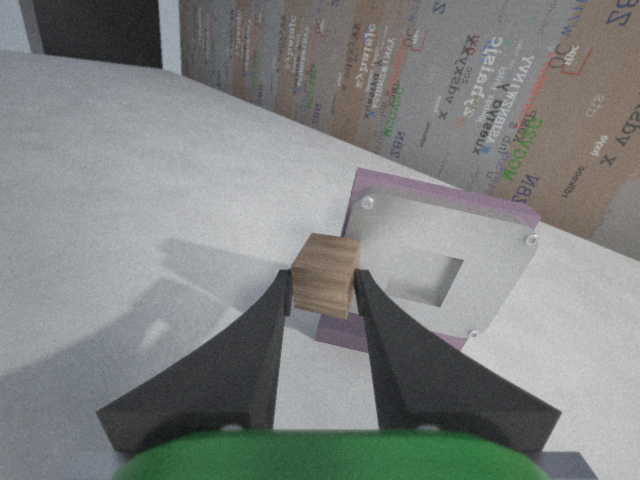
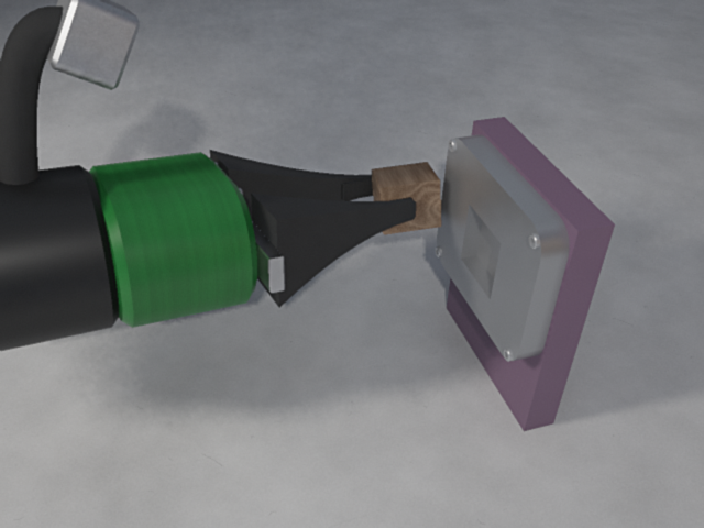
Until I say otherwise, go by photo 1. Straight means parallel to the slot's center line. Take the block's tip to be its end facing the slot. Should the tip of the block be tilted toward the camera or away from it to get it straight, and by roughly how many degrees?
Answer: Away from the camera, 2°
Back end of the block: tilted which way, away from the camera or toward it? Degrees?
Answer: Away from the camera, 2°
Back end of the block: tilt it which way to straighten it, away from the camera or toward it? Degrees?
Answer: Toward the camera, 2°
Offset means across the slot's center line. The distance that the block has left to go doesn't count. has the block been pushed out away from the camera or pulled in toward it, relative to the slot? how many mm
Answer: pulled in toward the camera, 17 mm
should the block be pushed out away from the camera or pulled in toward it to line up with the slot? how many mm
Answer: pushed out away from the camera, 17 mm
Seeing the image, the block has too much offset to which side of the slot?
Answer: The left
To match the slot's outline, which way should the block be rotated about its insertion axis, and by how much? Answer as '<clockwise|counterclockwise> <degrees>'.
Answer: clockwise 11
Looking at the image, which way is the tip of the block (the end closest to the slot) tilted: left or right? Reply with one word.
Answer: right
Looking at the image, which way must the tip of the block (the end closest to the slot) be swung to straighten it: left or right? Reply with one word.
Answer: left
